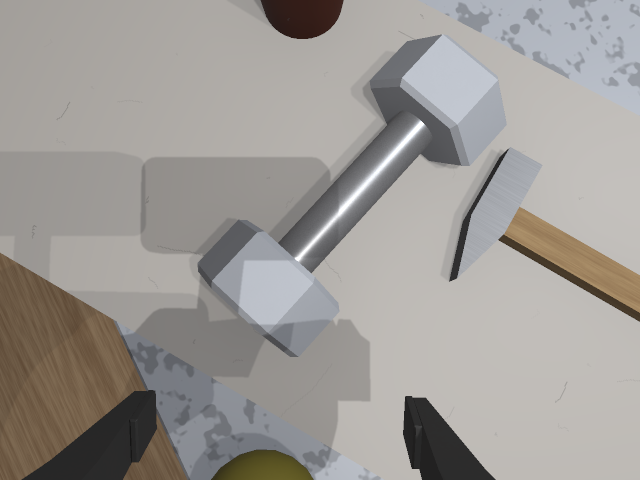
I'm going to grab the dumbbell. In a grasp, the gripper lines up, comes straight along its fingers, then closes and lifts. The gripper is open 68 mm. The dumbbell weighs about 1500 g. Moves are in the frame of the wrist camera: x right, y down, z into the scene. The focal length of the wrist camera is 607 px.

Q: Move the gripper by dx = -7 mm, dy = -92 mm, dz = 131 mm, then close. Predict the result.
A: The fingers miss it, and close on air.

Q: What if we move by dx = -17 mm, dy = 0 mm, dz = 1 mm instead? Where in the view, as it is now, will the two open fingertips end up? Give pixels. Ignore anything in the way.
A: (94, 408) and (340, 414)

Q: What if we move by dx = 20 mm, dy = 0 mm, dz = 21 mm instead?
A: (238, 390) and (458, 395)

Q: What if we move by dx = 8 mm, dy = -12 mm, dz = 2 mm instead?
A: (186, 362) and (430, 367)

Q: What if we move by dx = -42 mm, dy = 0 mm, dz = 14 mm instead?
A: (30, 396) and (258, 401)
